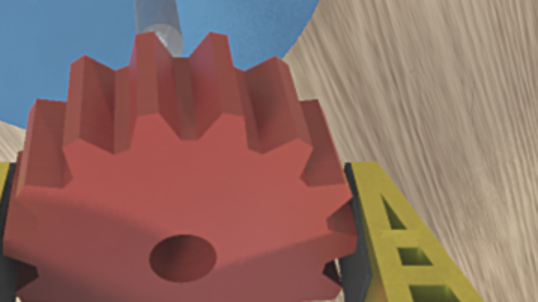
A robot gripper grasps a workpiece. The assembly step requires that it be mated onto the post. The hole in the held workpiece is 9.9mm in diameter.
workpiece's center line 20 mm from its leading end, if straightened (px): [185, 251]
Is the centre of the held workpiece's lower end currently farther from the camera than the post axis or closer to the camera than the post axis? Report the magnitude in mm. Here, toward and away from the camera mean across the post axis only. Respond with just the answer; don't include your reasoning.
0 mm
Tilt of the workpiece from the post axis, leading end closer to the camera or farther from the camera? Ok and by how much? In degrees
closer, 2°
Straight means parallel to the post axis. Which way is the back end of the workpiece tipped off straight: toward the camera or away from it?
The back end is tipped away from the camera.
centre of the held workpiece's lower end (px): [175, 170]
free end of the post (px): [160, 45]
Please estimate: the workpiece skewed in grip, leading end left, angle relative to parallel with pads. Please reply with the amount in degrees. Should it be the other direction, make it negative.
3
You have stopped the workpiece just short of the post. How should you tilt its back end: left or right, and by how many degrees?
Right, 2°
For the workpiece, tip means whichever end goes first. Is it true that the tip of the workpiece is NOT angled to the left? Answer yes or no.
yes
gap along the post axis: 44 mm
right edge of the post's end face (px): [183, 42]
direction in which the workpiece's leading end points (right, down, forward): [-0.05, -0.67, 0.74]
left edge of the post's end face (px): [137, 48]
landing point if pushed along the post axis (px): [160, 45]
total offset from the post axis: 0 mm
